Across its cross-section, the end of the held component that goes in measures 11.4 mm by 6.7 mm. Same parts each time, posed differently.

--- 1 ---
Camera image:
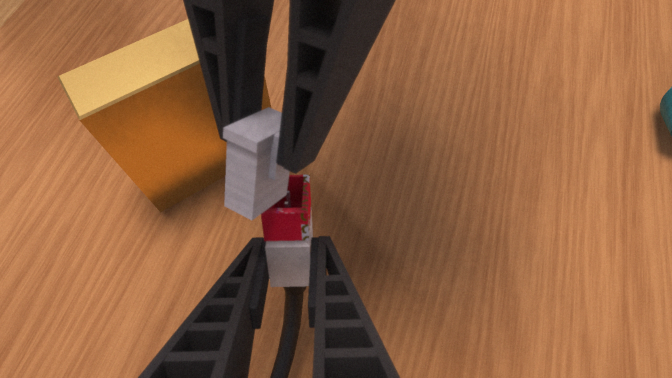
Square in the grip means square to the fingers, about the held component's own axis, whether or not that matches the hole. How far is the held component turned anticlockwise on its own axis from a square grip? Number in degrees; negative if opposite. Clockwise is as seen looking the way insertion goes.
0
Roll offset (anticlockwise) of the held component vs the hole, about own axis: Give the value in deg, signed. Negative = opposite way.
-30
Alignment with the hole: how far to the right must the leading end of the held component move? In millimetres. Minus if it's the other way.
6.4
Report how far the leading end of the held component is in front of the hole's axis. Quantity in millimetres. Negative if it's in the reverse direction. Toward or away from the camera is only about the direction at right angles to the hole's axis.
6.6
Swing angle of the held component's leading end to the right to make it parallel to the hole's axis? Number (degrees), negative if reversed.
10
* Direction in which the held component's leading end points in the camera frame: [-0.17, 0.82, 0.55]
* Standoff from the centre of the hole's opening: 3.0 mm

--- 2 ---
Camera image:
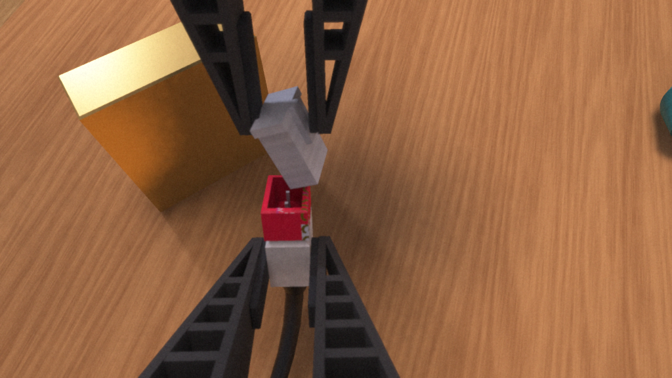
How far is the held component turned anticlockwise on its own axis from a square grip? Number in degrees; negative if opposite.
-12
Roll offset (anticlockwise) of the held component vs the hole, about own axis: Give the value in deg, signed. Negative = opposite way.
-13
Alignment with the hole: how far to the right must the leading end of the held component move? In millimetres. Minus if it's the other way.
-5.6
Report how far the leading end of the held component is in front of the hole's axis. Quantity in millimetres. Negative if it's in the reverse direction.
-4.4
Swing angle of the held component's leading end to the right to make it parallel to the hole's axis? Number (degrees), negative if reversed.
-22
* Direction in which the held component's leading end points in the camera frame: [0.37, 0.69, 0.62]
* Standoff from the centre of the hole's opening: 2.5 mm

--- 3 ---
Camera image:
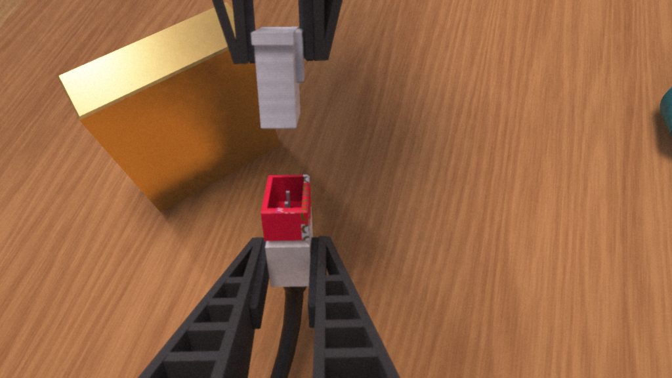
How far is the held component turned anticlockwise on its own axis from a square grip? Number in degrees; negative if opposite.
-13
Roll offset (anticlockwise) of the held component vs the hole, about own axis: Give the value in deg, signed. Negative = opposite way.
-1
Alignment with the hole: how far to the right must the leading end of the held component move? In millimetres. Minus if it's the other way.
-0.3
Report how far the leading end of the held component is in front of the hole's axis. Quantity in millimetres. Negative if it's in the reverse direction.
-1.6
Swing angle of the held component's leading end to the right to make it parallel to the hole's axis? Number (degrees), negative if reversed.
2
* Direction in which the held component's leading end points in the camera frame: [0.01, 0.91, 0.42]
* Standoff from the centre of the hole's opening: 16.2 mm

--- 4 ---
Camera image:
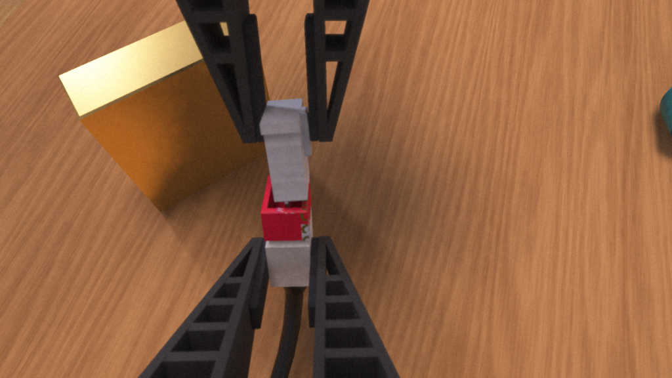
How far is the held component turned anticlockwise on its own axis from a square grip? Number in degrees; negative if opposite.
0
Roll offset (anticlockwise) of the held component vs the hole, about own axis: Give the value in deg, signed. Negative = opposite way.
0
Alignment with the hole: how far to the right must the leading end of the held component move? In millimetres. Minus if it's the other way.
-1.5
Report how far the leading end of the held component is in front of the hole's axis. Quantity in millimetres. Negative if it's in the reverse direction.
1.7
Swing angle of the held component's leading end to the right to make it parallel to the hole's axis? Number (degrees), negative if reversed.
-3
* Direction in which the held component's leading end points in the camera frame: [0.07, 0.86, 0.51]
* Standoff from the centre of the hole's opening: 2.0 mm

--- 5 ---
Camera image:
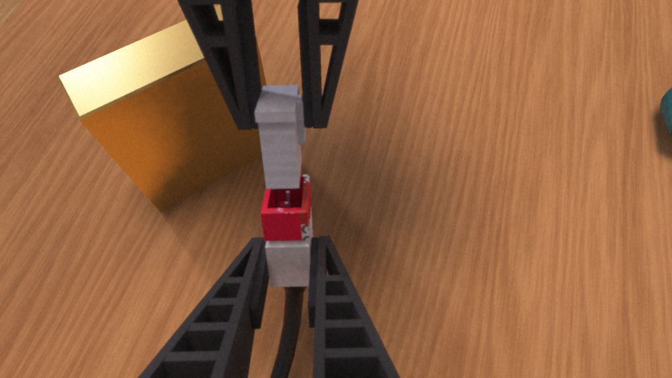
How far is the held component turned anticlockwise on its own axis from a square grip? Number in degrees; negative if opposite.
0
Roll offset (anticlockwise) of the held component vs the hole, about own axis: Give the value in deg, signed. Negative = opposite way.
0
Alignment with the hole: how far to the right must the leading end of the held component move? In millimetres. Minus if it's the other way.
0.0
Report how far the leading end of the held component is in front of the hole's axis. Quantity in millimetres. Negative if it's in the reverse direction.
0.0
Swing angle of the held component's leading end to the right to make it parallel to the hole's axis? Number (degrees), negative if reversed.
0
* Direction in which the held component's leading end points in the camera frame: [0.01, 0.82, 0.57]
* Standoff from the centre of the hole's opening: 4.5 mm

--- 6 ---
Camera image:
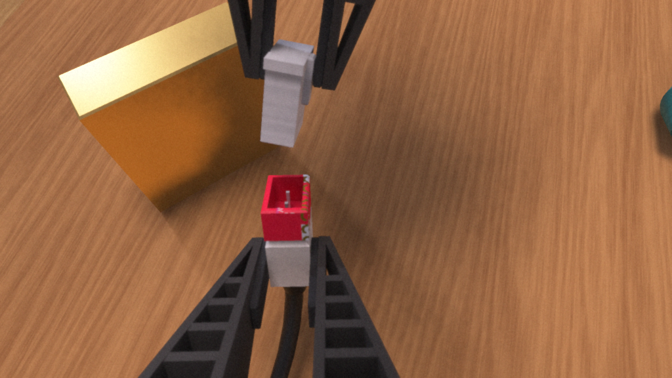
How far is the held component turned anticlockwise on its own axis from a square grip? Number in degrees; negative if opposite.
-7
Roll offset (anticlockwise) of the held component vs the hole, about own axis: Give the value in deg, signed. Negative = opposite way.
-7
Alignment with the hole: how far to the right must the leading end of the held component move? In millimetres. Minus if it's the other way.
-0.2
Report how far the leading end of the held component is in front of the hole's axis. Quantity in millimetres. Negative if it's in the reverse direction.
-4.1
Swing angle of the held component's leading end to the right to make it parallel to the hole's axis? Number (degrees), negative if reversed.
10
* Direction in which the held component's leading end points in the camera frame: [-0.16, 0.82, 0.55]
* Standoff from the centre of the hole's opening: 12.2 mm

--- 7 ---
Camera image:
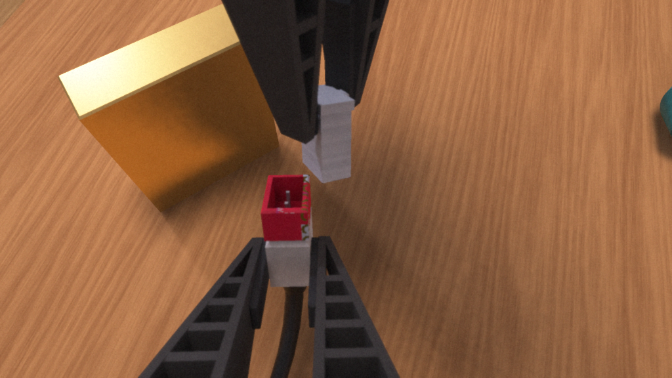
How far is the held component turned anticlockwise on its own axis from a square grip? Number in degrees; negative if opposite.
-29
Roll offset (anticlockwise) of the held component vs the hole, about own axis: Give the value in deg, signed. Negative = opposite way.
24
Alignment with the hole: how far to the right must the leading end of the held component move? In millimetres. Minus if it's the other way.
-9.0
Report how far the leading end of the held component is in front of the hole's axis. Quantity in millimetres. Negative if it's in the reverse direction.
-3.2
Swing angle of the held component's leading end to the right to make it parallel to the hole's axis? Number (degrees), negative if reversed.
1
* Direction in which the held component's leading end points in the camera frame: [0.01, 0.88, 0.48]
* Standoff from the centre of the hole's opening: 2.9 mm

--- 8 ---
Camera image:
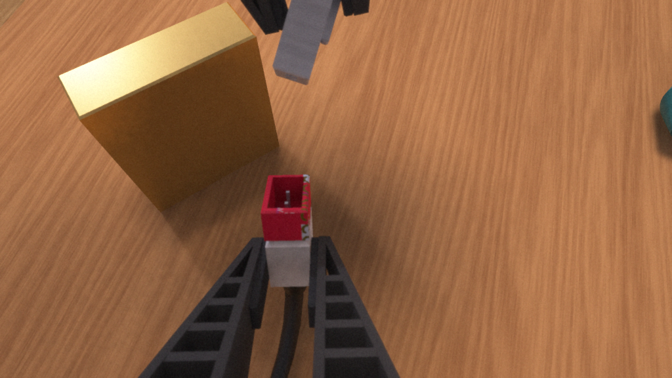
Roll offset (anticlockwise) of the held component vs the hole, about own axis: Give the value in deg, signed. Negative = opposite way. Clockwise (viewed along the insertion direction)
0
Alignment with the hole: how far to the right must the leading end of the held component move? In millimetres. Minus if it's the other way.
-2.8
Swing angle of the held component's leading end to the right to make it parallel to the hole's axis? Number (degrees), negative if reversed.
21
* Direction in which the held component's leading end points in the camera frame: [-0.29, 0.95, 0.11]
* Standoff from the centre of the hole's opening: 25.7 mm
